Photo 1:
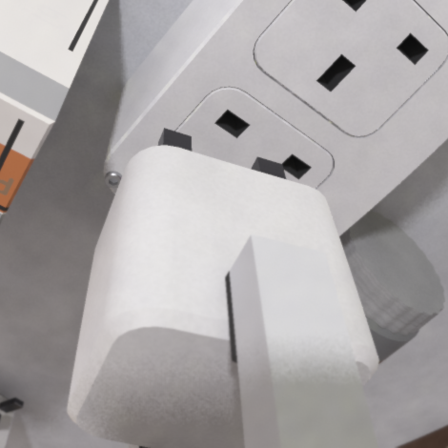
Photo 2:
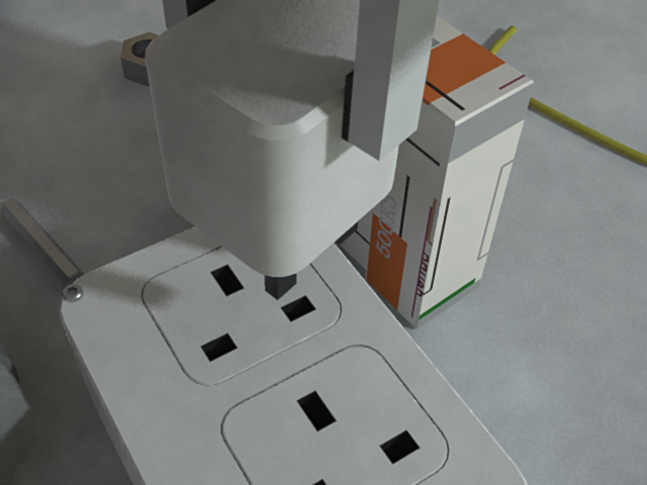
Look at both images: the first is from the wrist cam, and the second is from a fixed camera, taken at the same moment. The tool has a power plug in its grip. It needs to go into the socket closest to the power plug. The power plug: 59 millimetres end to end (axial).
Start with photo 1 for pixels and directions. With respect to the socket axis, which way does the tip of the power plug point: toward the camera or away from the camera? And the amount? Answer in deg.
away, 1°
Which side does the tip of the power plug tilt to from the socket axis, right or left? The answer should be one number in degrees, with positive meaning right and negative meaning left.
-1
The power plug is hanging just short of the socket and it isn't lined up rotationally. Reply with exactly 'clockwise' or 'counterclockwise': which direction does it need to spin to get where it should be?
clockwise
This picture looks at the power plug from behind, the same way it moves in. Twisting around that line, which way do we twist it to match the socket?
Clockwise.
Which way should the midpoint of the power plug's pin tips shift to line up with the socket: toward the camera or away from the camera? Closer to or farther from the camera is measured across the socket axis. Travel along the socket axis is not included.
away
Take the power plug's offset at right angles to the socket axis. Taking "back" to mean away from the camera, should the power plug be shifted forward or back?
back
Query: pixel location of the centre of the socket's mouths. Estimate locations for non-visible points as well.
(241, 169)
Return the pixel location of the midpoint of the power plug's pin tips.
(205, 184)
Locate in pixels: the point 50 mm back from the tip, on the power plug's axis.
(215, 364)
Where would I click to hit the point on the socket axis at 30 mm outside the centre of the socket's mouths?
(249, 249)
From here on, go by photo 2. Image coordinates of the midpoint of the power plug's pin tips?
(282, 239)
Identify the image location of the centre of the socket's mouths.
(241, 300)
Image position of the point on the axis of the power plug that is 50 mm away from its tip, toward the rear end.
(282, 74)
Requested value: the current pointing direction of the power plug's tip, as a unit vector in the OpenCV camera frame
[-0.04, 0.63, 0.78]
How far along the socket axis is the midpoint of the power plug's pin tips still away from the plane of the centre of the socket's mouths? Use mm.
16.3 mm
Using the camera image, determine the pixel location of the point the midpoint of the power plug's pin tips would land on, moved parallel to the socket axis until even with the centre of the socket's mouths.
(284, 280)
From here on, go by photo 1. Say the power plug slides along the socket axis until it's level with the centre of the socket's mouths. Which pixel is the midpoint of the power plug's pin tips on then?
(204, 145)
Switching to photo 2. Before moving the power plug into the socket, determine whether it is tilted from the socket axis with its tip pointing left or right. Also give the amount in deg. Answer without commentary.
left, 1°
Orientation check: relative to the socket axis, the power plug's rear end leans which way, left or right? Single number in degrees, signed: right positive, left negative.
1
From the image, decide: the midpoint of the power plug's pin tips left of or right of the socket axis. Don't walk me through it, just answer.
right
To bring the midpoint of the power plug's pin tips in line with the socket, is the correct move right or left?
left
